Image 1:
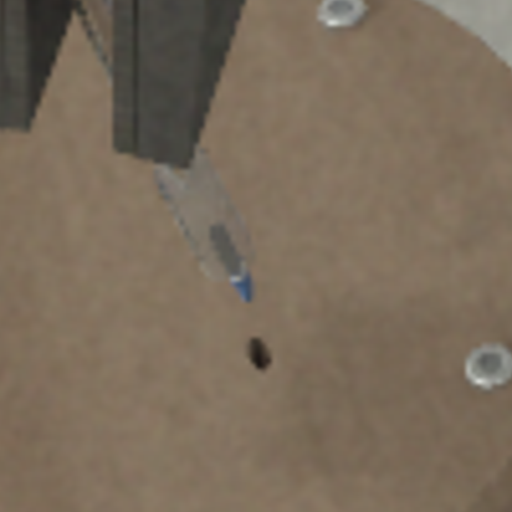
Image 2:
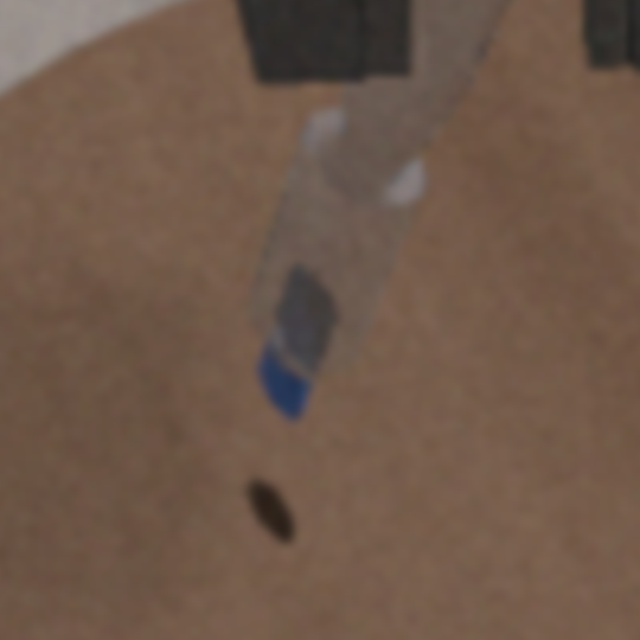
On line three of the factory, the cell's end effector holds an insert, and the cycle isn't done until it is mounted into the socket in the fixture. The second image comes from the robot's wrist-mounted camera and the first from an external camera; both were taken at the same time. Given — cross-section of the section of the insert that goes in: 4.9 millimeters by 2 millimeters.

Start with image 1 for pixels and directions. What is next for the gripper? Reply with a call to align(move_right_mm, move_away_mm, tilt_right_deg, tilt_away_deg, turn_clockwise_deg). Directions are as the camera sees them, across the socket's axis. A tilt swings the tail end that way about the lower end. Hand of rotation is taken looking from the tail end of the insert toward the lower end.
align(-0.1, 1.2, 10, 3, -3)

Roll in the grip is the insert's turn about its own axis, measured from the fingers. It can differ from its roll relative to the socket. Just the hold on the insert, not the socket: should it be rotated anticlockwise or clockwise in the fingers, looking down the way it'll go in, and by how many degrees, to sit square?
Clockwise, 29°

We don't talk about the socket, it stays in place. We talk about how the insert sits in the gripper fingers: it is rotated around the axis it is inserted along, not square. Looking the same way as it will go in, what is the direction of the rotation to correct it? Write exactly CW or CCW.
CW
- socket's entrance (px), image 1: (259,353)
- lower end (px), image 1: (245,285)
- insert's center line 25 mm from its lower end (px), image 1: (175,157)
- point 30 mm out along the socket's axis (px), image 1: (222,181)
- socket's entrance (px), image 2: (271,510)
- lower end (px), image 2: (279,391)
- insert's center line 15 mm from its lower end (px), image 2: (335,237)
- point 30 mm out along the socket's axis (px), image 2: (310,262)
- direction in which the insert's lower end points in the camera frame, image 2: [-0.29, 0.42, 0.86]
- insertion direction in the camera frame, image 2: [-0.16, 0.32, 0.93]
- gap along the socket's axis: 13.6 mm
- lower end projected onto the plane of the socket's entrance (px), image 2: (263,495)
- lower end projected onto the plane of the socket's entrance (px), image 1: (261,361)

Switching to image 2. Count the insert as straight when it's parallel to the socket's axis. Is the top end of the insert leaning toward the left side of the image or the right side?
Right side
